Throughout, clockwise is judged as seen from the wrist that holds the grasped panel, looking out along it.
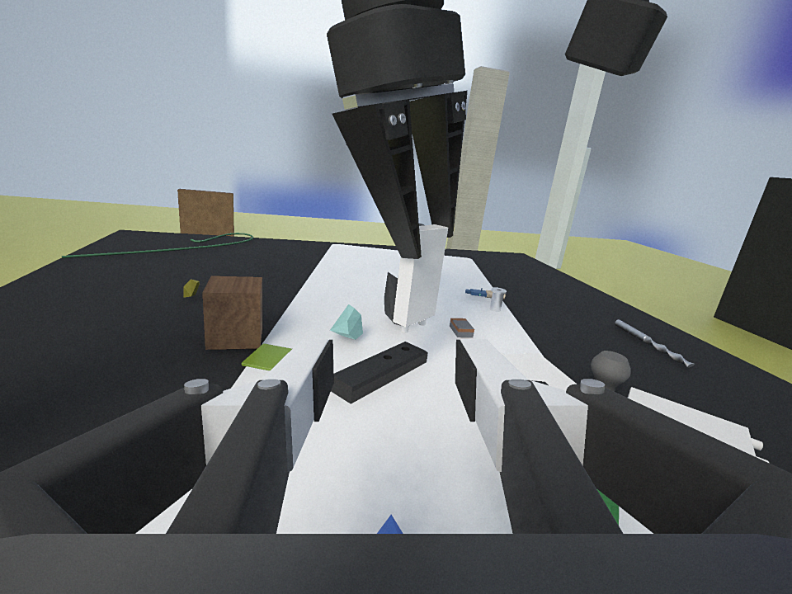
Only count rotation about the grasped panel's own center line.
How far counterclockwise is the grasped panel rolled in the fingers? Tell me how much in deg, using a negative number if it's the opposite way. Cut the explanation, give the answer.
-5
